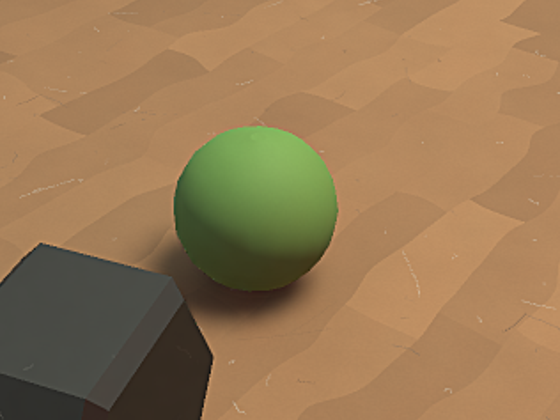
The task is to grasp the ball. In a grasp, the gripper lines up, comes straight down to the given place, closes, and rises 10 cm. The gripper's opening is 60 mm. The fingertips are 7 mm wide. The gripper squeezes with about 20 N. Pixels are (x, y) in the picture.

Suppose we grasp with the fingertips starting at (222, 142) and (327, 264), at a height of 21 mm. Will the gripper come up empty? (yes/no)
no
